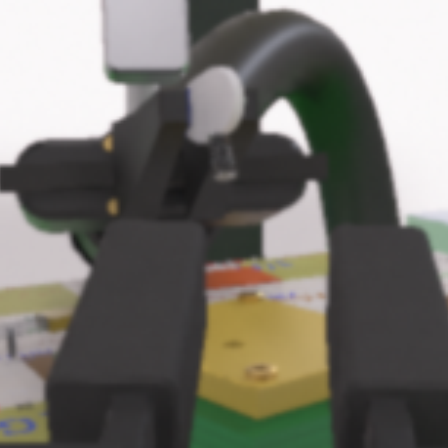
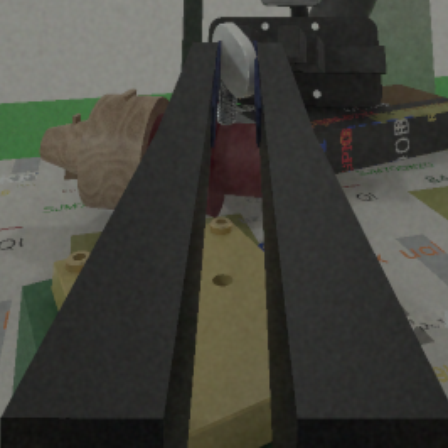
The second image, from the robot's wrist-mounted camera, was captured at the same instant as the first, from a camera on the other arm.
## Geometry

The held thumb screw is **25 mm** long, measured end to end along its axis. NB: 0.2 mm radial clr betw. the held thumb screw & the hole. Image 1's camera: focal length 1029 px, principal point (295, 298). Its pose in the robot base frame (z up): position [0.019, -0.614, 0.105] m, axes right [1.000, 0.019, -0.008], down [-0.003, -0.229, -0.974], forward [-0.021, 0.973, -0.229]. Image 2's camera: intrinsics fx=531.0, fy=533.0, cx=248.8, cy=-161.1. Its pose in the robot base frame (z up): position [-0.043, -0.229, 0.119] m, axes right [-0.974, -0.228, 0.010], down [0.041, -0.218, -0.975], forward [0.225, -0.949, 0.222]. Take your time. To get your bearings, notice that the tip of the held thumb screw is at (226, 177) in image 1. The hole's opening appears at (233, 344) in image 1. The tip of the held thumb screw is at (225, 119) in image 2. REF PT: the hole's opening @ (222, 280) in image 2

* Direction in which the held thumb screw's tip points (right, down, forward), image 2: [-0.12, 0.98, 0.14]
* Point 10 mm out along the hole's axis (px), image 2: (223, 235)

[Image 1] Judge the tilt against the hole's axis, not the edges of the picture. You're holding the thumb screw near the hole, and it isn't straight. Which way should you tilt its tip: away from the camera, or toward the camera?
away

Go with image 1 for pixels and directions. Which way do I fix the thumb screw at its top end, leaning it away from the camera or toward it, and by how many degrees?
Toward the camera, 20°
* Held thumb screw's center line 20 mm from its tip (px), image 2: (234, 49)
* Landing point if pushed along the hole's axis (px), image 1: (229, 339)

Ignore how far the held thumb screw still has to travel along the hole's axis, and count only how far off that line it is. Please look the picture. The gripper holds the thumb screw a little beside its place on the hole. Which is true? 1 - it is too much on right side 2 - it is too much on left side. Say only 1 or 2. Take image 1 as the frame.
2

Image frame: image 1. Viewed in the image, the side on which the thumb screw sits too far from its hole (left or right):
Left
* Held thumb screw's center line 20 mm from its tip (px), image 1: (209, 94)

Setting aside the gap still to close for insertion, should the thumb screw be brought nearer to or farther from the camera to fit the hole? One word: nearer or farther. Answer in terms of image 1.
nearer
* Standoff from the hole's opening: 39 mm
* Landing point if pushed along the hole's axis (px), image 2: (222, 290)

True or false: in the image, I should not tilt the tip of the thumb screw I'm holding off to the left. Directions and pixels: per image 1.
False

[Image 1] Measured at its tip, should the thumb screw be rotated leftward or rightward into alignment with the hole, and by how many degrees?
Leftward, 10°
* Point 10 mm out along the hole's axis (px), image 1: (232, 303)
